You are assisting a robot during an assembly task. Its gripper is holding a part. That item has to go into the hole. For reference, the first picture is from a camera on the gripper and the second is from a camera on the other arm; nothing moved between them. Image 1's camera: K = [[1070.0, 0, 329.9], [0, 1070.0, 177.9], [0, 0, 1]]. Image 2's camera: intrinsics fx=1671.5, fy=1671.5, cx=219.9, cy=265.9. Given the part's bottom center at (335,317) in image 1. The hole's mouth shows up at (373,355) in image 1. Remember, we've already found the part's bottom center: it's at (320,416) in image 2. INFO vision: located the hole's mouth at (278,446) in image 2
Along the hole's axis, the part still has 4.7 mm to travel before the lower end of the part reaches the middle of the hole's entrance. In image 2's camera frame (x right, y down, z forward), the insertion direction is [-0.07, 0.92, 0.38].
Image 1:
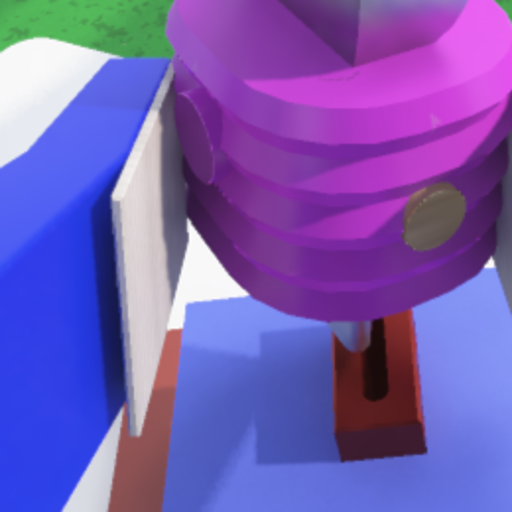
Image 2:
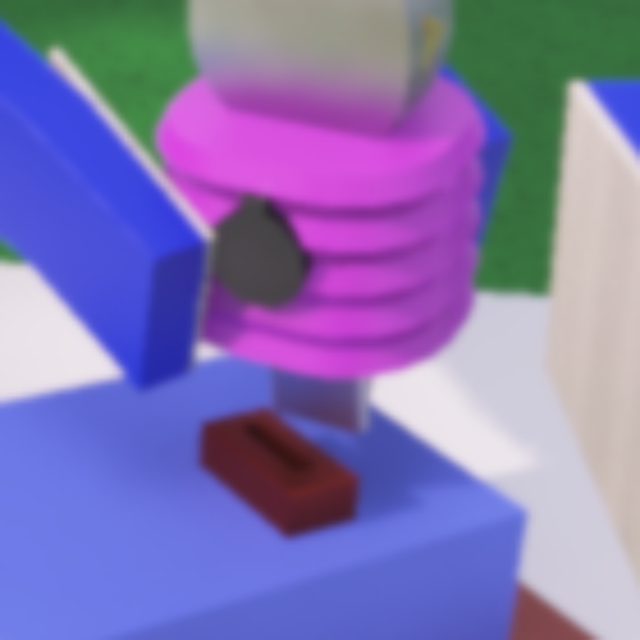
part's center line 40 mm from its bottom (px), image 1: (341,31)
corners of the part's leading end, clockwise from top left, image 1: (300,290), (319,283), (372,346), (351,355)
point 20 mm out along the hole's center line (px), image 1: (350,242)
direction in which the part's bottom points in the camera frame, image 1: [-0.01, 0.79, 0.61]
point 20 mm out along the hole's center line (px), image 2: (292,301)
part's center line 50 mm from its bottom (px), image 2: (320,45)
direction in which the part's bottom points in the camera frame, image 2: [0.03, 0.86, 0.52]
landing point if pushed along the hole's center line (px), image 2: (317,449)
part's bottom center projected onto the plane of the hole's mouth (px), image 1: (340,341)
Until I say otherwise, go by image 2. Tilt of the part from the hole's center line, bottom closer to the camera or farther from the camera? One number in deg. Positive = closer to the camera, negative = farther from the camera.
-9
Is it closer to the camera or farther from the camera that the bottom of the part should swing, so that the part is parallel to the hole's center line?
closer
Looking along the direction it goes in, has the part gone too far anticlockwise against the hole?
Yes
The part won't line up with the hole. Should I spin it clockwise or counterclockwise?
Spin it 30° clockwise.
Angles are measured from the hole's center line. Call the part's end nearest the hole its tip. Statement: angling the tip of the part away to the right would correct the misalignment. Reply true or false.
false
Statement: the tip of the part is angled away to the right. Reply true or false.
true
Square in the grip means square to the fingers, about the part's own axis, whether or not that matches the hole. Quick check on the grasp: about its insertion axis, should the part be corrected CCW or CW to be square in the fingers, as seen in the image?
CW
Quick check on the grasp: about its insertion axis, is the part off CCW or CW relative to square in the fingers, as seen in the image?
CCW
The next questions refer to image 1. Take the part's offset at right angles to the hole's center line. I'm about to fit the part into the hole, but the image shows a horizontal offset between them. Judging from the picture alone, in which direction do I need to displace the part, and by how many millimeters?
Right, 4 mm.
